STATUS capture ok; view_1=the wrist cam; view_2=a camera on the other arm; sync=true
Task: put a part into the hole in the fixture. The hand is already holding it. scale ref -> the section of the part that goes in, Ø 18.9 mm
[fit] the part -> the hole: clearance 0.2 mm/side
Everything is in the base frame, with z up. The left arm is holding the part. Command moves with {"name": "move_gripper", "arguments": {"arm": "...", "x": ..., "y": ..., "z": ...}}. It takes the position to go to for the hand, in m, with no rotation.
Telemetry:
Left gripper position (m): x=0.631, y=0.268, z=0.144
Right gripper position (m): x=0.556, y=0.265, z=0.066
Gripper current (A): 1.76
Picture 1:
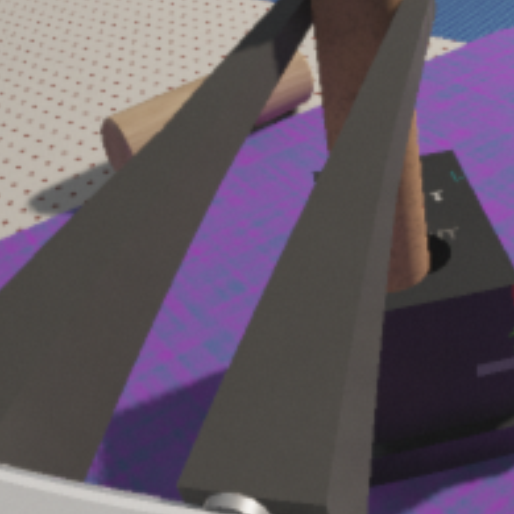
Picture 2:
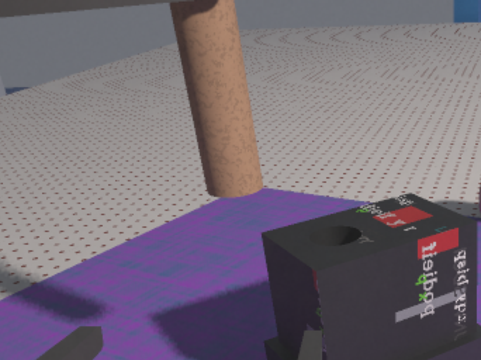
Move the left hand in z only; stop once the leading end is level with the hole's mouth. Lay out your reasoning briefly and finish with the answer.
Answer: Now at x=0.631, y=0.268, z=0.144
Move by x=0.000, y=0.000, z=-0.022
x: 0.631 + 0.000 = 0.631
y: 0.268 + 0.000 = 0.268
z: 0.144 - 0.022 = 0.122
So: {"name": "move_gripper", "arguments": {"arm": "left", "x": 0.631, "y": 0.268, "z": 0.122}}
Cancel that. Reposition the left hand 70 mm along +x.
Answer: {"name": "move_gripper", "arguments": {"arm": "left", "x": 0.701, "y": 0.268, "z": 0.144}}
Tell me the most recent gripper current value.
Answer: 1.76 A
